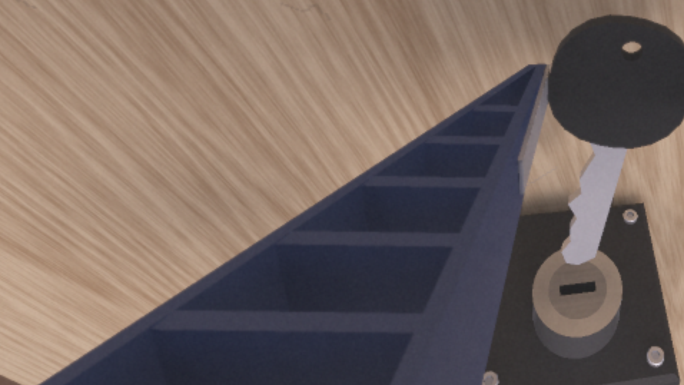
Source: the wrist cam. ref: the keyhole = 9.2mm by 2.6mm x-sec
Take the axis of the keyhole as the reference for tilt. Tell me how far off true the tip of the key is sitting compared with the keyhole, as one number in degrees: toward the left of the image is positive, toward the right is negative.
10°

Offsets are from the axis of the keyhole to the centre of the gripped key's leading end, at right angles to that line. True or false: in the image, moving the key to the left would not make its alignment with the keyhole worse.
False

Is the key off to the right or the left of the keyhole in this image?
The left

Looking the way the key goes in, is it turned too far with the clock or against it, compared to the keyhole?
With it

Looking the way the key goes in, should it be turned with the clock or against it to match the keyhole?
Against it

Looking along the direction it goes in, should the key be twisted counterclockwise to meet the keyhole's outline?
Yes.

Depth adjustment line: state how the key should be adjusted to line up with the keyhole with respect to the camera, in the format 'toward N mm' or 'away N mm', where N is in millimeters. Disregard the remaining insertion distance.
away 5.9 mm

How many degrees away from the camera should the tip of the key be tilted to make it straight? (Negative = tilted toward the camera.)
12°

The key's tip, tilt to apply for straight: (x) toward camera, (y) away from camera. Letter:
y

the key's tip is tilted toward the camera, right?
yes
